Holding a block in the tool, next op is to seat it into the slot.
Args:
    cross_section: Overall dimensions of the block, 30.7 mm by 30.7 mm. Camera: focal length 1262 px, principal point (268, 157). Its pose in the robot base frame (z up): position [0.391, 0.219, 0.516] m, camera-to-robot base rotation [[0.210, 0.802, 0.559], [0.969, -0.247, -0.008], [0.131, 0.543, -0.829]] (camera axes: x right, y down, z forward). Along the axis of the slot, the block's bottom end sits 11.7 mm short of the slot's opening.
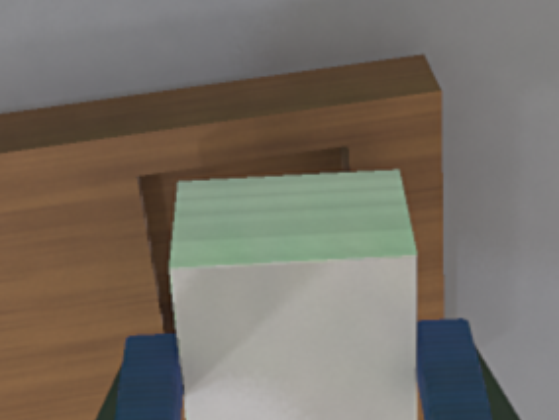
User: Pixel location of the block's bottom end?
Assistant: (293, 267)
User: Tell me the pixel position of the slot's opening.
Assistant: (252, 245)
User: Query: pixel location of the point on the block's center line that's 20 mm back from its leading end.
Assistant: (298, 352)
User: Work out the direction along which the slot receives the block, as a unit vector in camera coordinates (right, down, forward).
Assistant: [-0.13, -0.54, 0.83]
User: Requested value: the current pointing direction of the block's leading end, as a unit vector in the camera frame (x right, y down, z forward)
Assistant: [-0.01, -0.48, 0.88]
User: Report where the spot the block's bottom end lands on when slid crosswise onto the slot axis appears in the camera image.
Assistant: (262, 293)
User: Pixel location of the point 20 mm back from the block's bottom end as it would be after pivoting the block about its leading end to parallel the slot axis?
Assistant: (315, 361)
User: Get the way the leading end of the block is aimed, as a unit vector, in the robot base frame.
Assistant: [0.10, 0.10, -0.99]
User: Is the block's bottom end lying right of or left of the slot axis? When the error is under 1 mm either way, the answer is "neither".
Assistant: right
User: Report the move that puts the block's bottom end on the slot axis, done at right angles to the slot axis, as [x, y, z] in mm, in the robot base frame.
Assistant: [3.3, -5.4, 0.0]
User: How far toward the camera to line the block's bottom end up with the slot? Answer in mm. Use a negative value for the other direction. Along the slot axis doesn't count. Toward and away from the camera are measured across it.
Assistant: -3.6
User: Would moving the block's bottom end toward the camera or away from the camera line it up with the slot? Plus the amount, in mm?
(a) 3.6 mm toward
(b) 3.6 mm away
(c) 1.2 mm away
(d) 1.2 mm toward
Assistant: b
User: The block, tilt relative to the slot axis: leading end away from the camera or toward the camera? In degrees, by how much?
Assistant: away, 6°
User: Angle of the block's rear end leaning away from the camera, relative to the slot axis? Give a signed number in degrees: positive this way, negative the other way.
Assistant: -6
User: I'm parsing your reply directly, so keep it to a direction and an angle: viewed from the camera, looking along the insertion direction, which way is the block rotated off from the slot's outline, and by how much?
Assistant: clockwise 2°
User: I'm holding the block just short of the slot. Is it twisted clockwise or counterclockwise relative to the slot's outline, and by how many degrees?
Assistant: Clockwise, 2 degrees.
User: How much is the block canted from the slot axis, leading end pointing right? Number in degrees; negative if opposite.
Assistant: 6
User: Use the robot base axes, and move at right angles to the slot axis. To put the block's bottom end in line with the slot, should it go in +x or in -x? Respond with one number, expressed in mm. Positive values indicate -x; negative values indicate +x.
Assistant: -3.3
